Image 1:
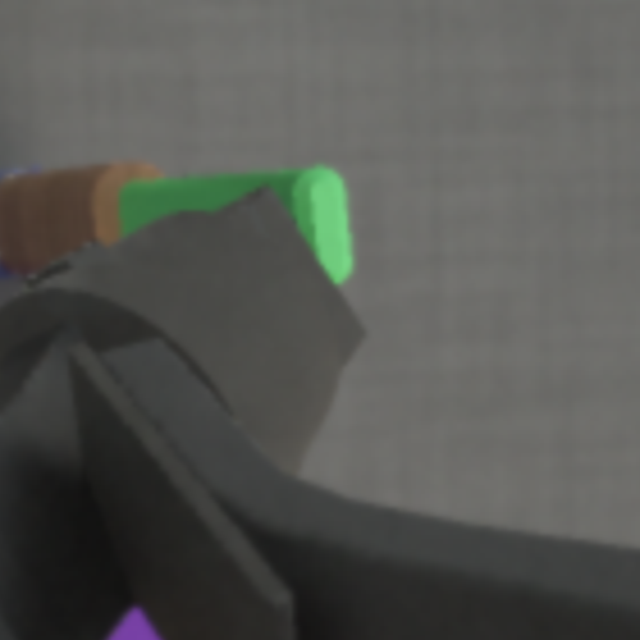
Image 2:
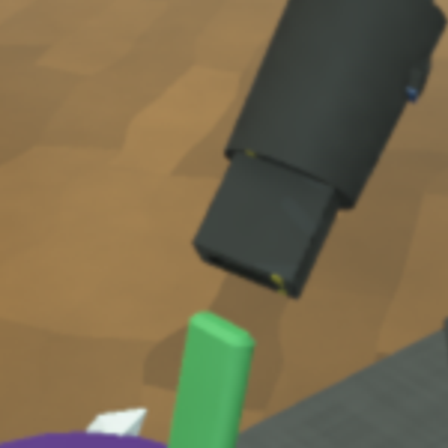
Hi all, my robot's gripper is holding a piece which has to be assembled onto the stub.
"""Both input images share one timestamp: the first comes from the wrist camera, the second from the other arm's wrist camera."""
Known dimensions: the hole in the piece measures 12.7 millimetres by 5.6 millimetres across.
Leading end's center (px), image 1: (270, 282)
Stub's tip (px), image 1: (327, 227)
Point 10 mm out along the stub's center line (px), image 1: (375, 228)
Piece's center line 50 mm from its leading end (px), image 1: (107, 450)
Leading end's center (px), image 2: (245, 272)
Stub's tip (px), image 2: (223, 323)
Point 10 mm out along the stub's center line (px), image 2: (234, 259)
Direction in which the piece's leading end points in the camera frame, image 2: [-0.40, 0.87, -0.28]
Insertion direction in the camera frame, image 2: [-0.18, 0.95, 0.27]
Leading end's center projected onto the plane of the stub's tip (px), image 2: (239, 304)
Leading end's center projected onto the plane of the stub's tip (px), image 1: (248, 280)
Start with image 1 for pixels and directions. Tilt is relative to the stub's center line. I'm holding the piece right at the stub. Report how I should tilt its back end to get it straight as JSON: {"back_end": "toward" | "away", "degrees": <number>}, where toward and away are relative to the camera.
{"back_end": "away", "degrees": 32}
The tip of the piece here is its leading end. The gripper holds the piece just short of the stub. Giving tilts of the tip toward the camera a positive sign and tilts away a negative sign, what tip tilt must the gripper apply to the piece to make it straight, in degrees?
+32°
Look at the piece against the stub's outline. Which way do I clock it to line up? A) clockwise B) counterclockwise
A
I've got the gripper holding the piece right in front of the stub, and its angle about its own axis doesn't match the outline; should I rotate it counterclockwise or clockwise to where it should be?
Rotate it 26° clockwise.
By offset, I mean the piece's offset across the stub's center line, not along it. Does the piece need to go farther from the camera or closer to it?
Farther from the camera, by 6.9 mm.
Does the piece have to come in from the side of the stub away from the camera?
No
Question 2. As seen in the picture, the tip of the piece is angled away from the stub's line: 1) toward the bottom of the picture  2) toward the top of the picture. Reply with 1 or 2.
2
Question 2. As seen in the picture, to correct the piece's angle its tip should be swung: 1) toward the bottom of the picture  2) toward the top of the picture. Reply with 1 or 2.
1
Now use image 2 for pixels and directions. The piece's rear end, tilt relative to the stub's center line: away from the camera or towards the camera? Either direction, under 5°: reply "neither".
Away
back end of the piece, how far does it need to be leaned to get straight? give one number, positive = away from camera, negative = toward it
-32°
